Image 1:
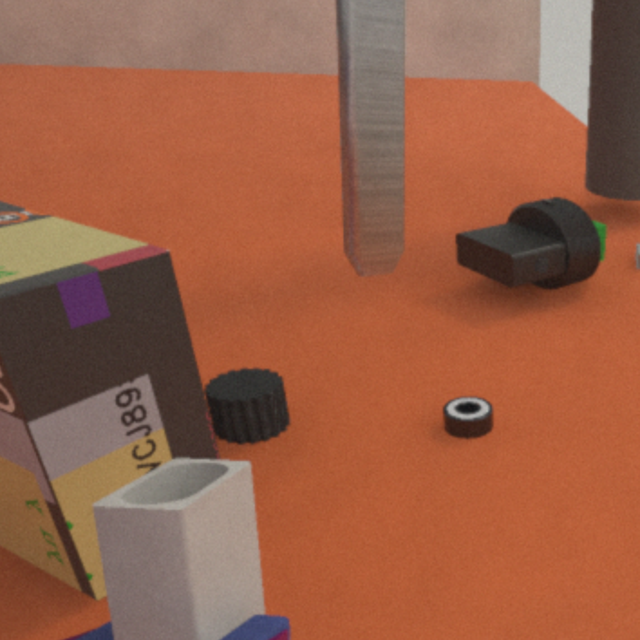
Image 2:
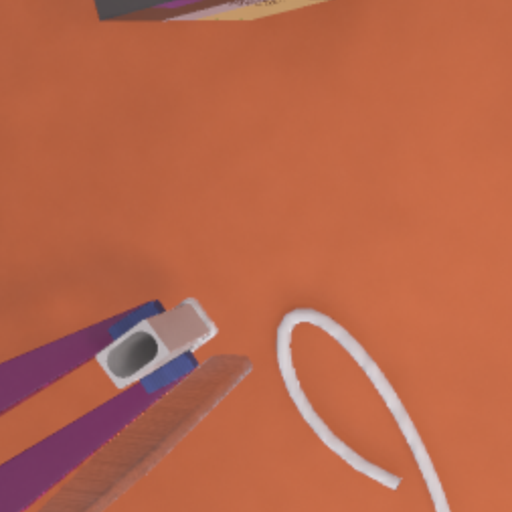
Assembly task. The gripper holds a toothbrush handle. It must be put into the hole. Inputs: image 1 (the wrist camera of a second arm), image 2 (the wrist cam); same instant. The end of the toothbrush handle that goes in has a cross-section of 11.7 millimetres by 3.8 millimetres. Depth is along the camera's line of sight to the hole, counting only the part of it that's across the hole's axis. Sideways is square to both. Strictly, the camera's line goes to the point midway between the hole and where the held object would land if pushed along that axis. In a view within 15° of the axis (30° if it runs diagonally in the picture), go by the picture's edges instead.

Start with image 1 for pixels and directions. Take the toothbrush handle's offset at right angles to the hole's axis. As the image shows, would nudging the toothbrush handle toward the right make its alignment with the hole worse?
Yes

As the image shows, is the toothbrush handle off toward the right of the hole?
Yes

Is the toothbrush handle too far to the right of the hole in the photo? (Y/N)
Y

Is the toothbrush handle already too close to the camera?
No

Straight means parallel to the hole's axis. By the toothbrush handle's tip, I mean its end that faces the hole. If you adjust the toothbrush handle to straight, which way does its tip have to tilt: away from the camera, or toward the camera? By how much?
Toward the camera, 10 degrees

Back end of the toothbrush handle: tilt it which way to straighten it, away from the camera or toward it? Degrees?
Away from the camera, 10°

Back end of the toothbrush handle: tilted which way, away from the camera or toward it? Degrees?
Toward the camera, 10°
